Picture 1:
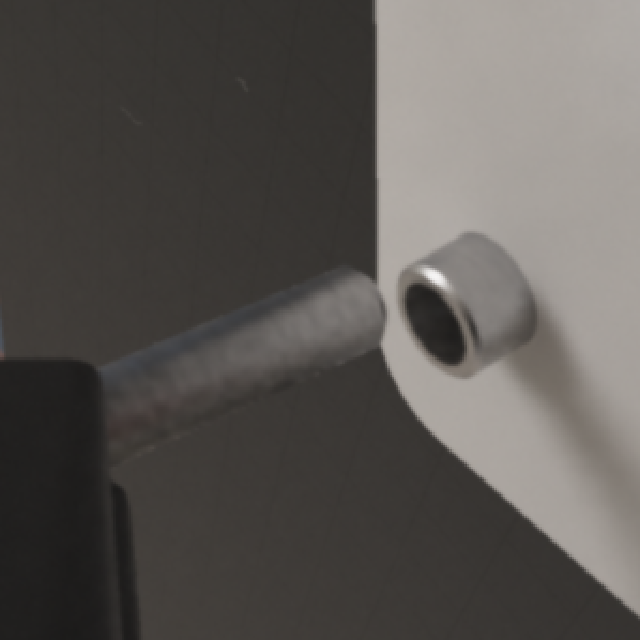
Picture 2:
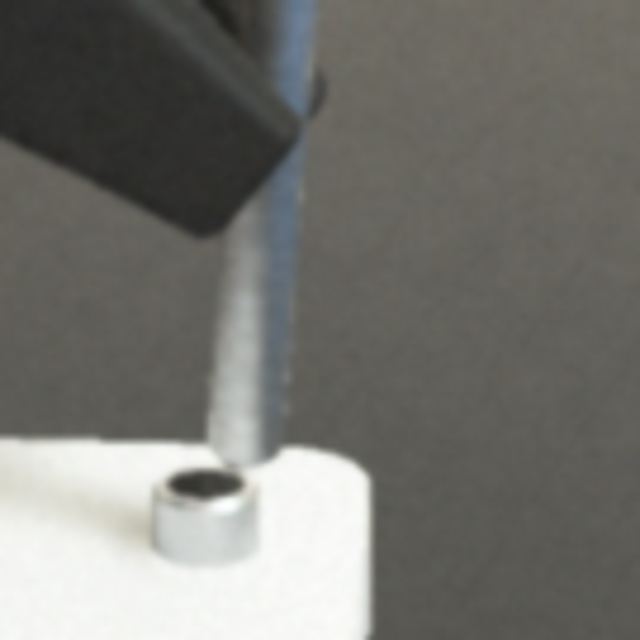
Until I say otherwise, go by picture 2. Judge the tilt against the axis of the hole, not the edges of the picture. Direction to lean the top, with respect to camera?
Away from the camera.
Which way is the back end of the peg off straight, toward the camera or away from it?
Toward the camera, by 5°.
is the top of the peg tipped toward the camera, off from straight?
yes
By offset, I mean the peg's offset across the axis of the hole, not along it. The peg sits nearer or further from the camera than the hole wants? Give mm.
Nearer, 2.0 mm.
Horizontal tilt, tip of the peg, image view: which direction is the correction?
Right
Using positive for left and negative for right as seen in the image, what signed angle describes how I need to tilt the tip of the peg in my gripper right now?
-4°
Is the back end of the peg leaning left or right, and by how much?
Right, 4°
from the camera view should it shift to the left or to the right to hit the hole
to the left
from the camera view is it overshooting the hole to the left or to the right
to the right
